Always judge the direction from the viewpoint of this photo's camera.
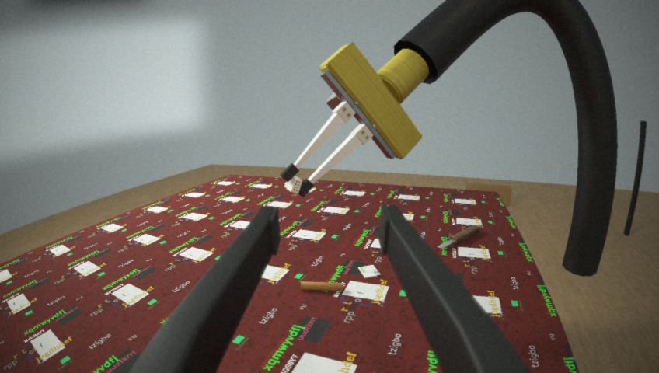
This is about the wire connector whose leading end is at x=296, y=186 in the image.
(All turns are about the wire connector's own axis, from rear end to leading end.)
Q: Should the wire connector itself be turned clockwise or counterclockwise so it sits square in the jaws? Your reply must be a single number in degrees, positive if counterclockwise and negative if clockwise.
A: -28
